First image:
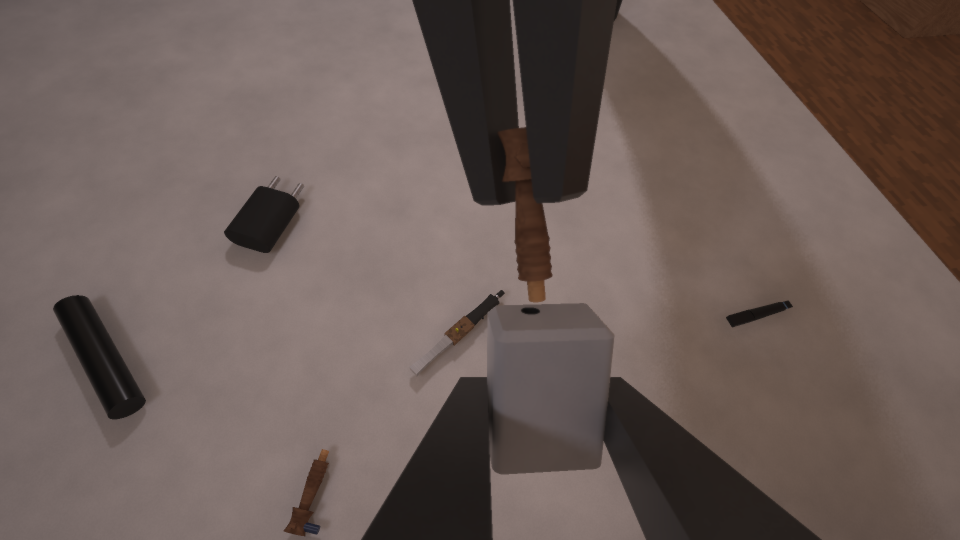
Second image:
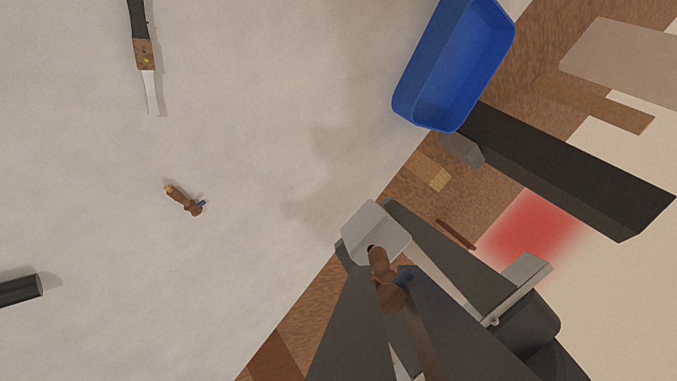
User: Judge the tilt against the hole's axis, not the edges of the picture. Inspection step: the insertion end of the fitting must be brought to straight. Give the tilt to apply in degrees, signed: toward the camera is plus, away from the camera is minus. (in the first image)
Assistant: -2.8°
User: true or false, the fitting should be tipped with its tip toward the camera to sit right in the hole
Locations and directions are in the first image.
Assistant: false
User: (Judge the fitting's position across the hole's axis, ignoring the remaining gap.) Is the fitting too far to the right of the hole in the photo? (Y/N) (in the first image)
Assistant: Y
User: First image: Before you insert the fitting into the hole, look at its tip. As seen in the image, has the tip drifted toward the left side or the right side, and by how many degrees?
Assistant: The right side, 7.3 degrees
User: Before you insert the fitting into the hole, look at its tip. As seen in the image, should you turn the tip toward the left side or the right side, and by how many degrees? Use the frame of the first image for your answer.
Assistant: The left side, 7.3 degrees
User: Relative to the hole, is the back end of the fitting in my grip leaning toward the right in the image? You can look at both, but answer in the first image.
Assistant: No
